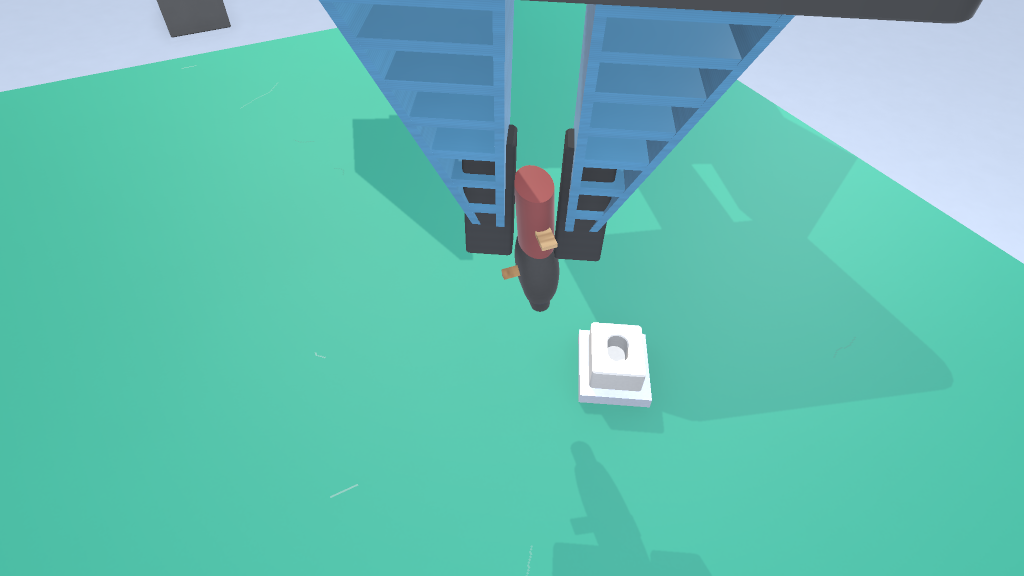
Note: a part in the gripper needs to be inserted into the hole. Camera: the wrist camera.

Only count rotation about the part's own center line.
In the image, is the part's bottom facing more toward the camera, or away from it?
away
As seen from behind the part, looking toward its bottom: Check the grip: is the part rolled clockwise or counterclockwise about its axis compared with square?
counterclockwise
